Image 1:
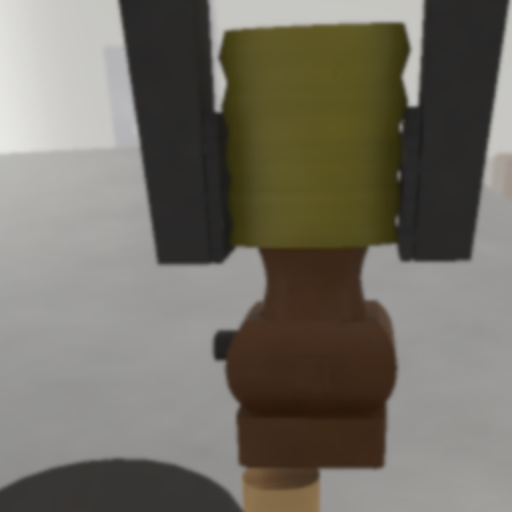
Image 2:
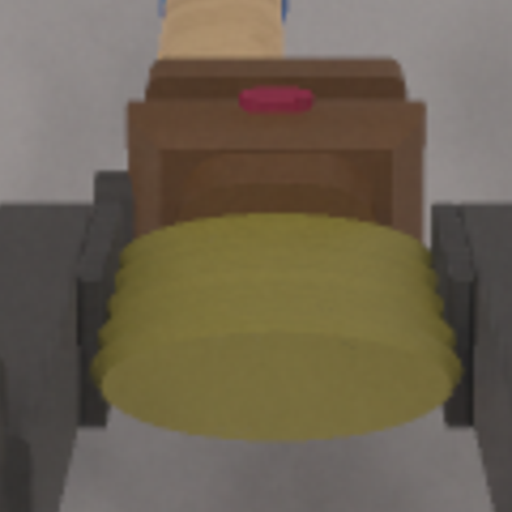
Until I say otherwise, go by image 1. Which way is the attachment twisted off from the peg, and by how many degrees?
Clockwise, 8.8°

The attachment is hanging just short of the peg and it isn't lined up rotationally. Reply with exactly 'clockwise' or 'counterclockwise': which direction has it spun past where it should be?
clockwise

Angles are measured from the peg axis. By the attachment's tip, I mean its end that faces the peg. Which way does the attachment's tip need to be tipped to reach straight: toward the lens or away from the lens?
Away from the lens, by 5.7°.

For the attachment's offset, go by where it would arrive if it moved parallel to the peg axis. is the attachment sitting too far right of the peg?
yes
